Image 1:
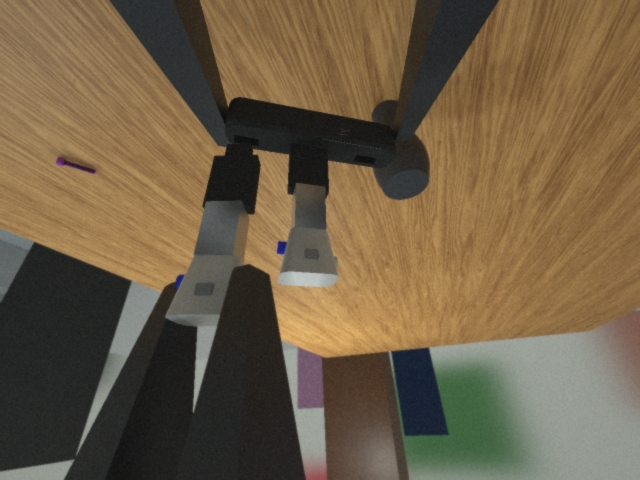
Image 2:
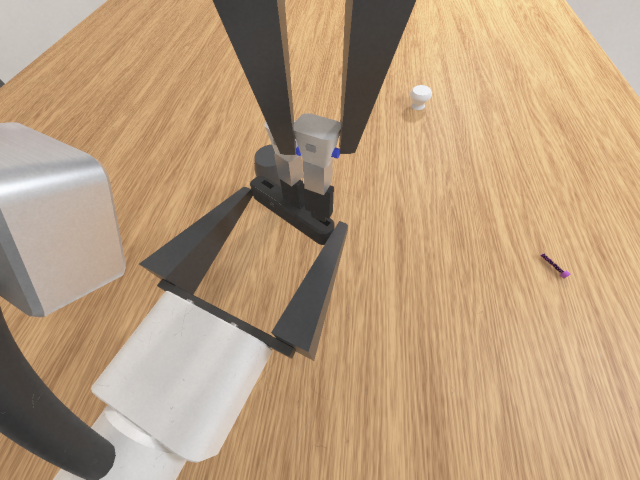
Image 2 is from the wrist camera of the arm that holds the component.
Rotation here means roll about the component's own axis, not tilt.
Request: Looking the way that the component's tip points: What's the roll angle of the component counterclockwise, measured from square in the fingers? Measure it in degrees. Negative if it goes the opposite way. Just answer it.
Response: -26
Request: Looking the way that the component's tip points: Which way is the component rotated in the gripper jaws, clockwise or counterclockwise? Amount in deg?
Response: clockwise, 26°
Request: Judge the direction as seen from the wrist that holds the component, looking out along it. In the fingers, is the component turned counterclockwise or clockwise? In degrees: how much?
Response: clockwise, 26°
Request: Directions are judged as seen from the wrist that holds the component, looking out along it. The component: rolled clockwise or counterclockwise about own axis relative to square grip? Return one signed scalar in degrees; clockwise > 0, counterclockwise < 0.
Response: 26
